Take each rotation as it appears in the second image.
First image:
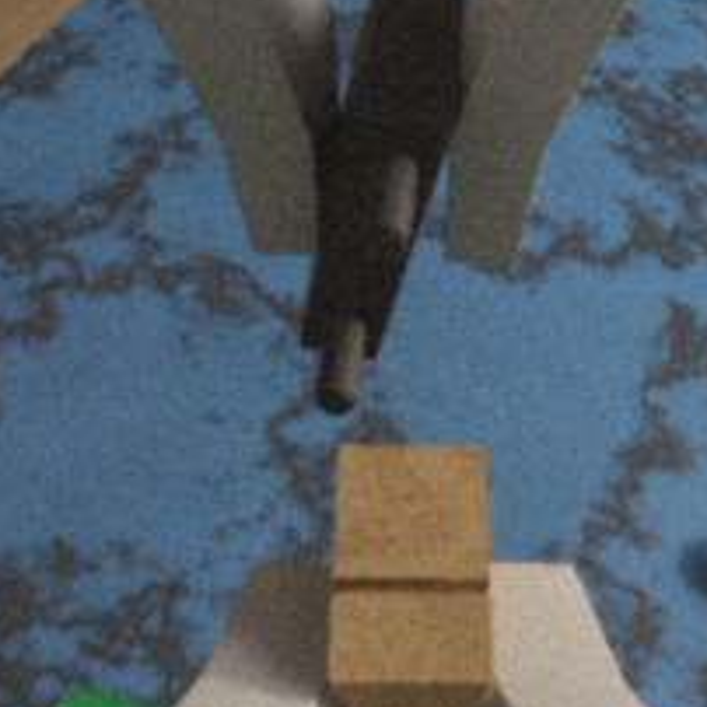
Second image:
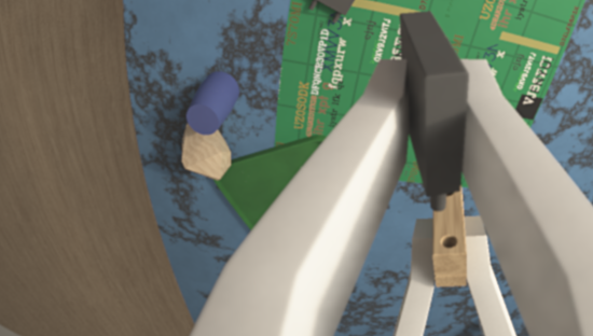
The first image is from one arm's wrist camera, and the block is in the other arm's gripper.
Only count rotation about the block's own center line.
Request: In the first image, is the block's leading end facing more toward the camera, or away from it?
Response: Toward

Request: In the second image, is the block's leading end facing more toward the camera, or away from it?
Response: Away

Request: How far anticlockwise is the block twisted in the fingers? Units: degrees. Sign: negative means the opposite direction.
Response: 13

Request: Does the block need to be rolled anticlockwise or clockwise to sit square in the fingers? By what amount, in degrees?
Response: 13° clockwise
